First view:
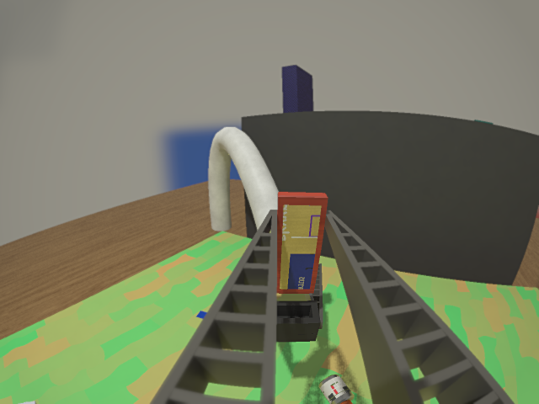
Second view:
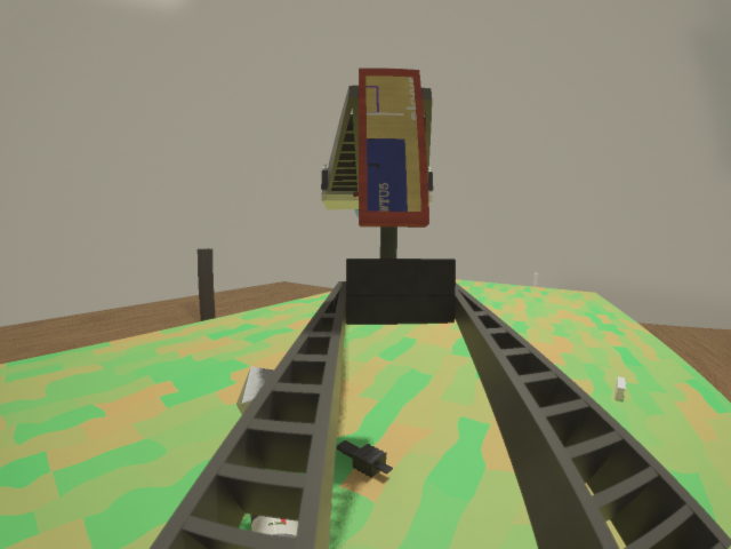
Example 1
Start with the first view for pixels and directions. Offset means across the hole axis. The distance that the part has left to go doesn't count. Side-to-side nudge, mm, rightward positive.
-1.7 mm

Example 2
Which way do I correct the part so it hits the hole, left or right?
left

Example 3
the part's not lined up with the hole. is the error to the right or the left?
to the right

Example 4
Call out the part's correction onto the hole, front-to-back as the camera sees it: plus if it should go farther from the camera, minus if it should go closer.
-8.6 mm

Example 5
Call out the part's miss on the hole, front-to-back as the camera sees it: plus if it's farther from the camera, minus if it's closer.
+8.6 mm
